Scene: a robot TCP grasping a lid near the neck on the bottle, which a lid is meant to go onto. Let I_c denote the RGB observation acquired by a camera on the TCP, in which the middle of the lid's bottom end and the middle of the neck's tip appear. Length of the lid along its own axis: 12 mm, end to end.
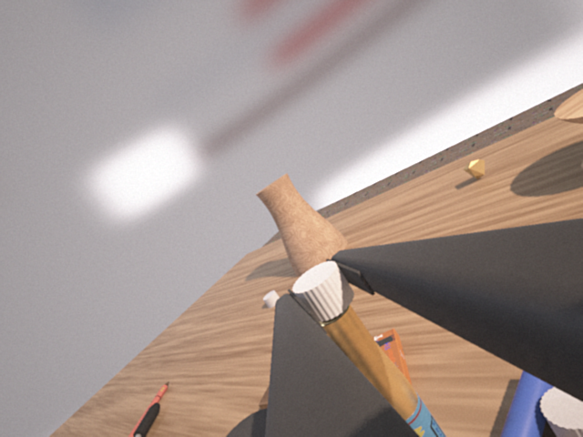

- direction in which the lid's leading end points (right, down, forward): [0.53, 0.83, 0.18]
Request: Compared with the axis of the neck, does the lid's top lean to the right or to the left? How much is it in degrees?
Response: 1.4° right
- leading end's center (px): [332, 304]
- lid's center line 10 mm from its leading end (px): [317, 282]
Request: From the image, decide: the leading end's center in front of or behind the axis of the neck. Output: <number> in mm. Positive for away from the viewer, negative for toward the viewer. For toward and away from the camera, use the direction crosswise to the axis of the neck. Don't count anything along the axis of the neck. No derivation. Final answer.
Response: -2.6
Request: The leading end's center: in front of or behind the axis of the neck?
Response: in front
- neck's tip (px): [333, 312]
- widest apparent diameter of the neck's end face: 37 px
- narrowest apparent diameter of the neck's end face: 16 px
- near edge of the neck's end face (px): [337, 319]
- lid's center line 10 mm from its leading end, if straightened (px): [317, 282]
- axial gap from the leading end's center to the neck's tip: 3.7 mm
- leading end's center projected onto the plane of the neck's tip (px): [337, 312]
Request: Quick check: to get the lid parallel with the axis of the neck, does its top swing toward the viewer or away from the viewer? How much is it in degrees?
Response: 1.5° away
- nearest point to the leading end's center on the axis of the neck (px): [327, 304]
